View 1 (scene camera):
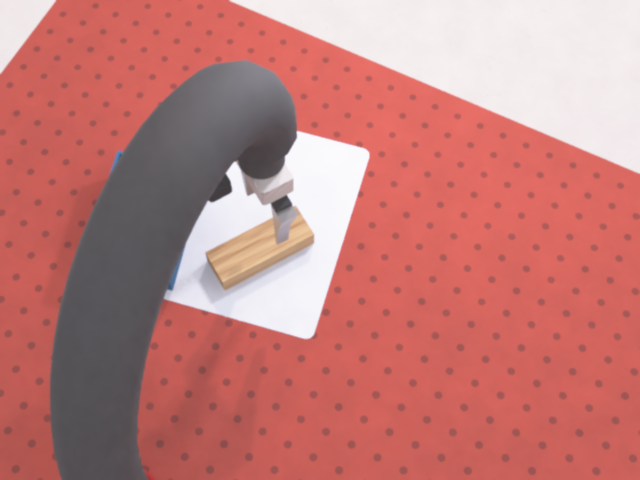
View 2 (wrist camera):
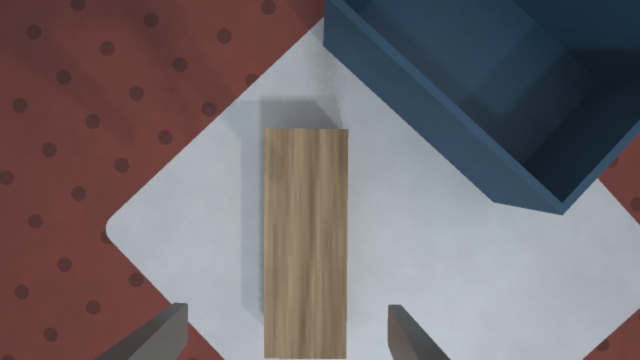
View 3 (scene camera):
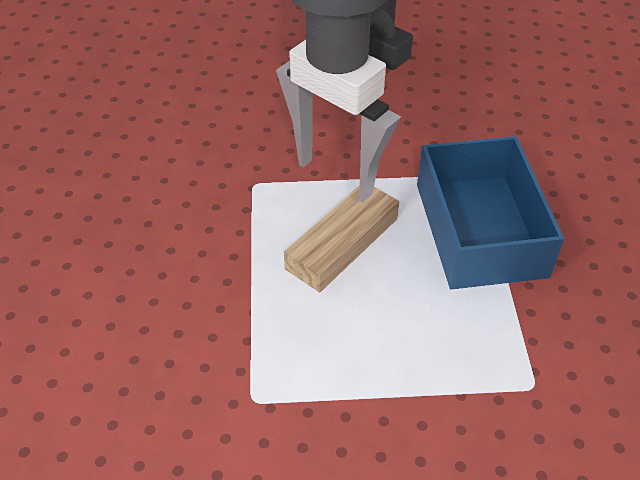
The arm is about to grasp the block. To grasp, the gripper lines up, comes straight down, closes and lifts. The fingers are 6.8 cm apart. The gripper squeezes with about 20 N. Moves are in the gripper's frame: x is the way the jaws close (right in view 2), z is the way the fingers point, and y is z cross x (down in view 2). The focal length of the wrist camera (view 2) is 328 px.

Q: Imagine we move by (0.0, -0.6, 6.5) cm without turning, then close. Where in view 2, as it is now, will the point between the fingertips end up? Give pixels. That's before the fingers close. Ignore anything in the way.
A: (299, 255)

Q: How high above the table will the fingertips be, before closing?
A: 3.2 cm

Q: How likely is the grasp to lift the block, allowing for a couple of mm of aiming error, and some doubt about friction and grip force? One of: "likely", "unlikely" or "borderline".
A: unlikely

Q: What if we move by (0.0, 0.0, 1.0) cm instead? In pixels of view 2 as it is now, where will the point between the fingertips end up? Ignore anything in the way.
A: (290, 310)

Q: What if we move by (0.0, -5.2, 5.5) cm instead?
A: (298, 169)
